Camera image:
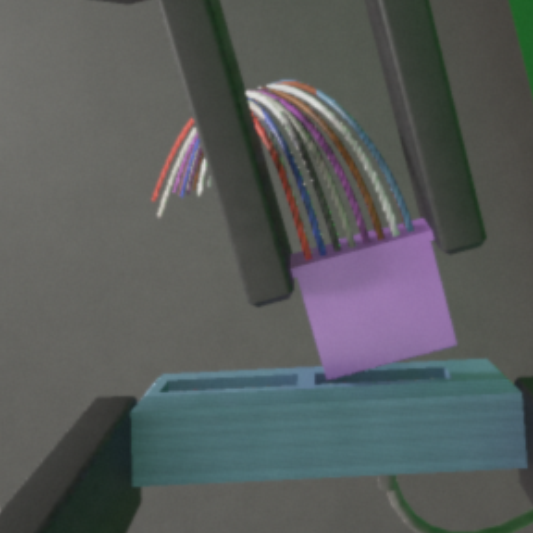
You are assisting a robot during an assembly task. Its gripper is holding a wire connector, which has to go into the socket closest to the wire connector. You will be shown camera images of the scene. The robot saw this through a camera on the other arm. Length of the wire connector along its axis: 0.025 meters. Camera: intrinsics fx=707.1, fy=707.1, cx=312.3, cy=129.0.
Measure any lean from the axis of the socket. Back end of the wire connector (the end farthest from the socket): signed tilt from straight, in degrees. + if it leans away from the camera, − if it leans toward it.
-15°
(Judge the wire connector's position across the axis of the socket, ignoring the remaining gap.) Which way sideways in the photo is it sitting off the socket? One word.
right
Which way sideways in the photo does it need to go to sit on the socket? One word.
left
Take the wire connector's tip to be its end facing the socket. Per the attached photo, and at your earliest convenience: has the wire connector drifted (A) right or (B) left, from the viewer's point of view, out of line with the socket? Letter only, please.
A
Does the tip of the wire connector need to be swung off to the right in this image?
No.
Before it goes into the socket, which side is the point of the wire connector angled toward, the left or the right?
It's angled toward the right.
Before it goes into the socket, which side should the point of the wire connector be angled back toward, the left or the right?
It should be angled back toward the left.
